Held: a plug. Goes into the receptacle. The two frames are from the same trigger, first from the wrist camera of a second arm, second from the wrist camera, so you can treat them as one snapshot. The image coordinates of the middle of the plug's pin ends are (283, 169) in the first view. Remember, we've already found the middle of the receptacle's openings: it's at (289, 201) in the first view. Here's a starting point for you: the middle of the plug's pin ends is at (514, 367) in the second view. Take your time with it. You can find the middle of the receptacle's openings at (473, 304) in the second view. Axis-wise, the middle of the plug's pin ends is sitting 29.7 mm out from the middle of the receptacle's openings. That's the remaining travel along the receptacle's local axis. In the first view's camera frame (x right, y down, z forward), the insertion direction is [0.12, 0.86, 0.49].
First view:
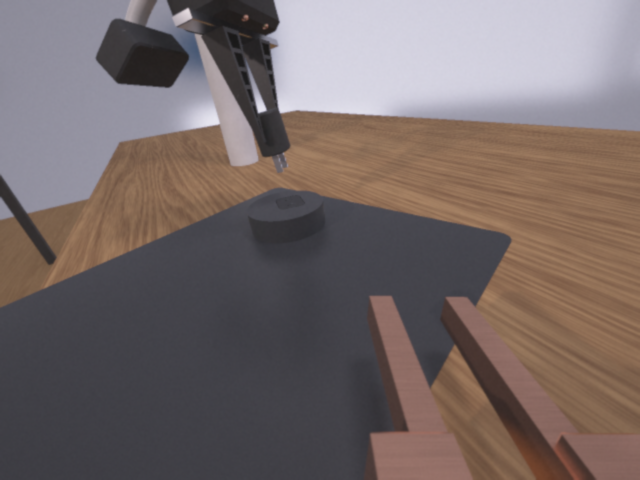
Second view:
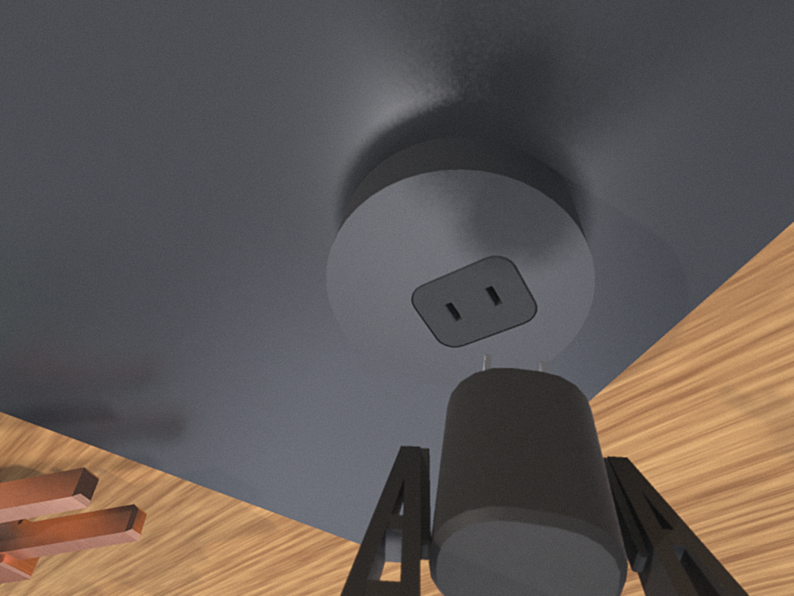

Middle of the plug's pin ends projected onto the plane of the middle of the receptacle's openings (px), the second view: (507, 293)
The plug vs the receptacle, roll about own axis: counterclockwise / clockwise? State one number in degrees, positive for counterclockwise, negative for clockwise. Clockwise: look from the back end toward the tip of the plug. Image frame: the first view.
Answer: -32
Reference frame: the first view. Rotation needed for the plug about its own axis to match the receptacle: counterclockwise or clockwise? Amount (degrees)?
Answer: 32 degrees counterclockwise
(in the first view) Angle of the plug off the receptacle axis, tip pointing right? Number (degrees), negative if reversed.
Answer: 9
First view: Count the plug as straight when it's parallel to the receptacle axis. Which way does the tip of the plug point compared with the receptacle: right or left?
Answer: Right
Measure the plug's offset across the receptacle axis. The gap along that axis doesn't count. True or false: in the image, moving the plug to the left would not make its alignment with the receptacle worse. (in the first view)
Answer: False
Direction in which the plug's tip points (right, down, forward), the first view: [0.26, 0.83, 0.49]
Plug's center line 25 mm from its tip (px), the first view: (274, 144)
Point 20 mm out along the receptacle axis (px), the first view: (286, 182)
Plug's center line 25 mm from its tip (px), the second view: (517, 443)
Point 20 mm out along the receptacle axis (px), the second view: (474, 352)
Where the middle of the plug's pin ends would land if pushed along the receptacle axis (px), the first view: (288, 198)
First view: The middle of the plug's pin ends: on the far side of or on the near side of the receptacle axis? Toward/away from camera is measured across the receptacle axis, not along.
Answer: Far side
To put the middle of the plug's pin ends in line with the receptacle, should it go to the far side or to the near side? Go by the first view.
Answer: Near side
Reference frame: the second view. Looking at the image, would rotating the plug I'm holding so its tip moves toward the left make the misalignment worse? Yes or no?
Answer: No
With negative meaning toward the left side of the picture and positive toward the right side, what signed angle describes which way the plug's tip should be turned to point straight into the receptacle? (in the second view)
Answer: -2°
